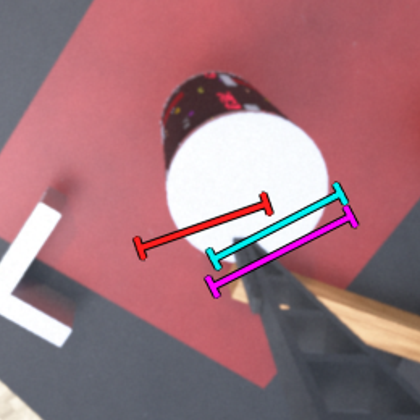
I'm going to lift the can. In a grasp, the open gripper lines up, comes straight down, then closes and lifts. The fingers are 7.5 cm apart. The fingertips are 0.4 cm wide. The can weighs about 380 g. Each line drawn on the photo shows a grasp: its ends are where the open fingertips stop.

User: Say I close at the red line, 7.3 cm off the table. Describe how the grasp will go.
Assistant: A finger hits the can on the way in.
